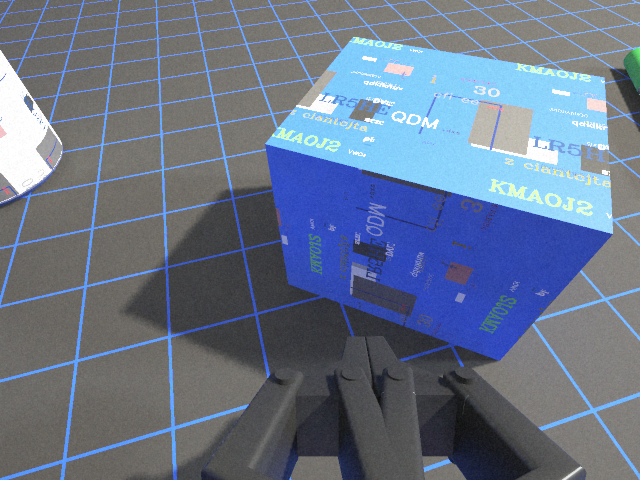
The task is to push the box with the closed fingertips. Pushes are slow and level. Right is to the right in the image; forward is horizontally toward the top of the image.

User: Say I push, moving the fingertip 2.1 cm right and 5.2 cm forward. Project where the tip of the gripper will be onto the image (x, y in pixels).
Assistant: [410, 224]

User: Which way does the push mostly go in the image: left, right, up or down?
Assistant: up

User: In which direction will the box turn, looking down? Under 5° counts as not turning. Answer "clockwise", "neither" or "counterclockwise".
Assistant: neither
